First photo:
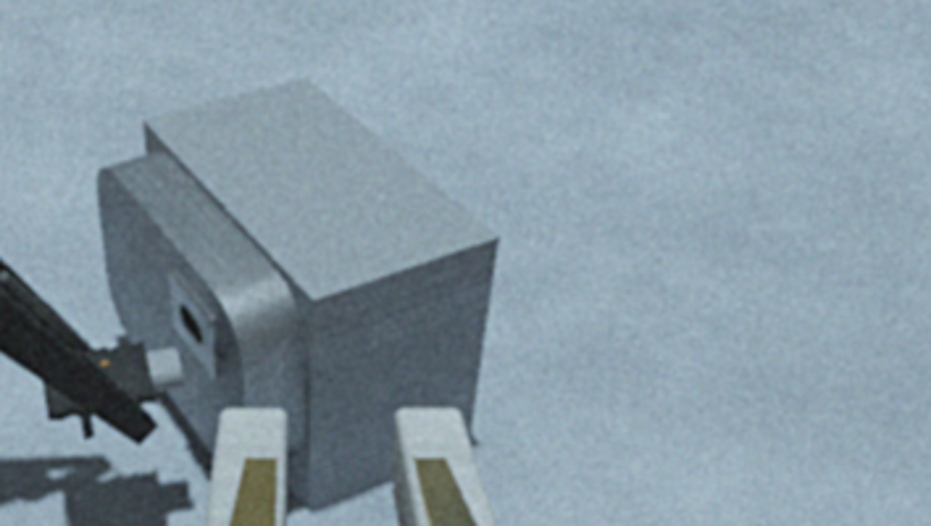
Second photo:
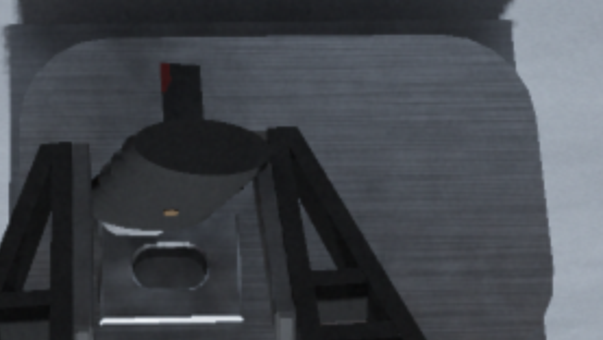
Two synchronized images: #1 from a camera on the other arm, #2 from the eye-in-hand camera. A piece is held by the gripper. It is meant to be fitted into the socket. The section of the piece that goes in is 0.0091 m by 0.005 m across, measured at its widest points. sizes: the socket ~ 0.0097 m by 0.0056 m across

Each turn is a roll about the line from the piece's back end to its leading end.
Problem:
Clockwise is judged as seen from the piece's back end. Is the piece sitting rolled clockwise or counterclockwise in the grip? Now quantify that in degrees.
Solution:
clockwise, 0.2°
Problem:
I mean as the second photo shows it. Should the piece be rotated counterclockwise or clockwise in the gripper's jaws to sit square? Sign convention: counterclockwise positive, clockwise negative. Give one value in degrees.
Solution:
0.2
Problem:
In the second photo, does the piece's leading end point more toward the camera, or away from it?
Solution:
away
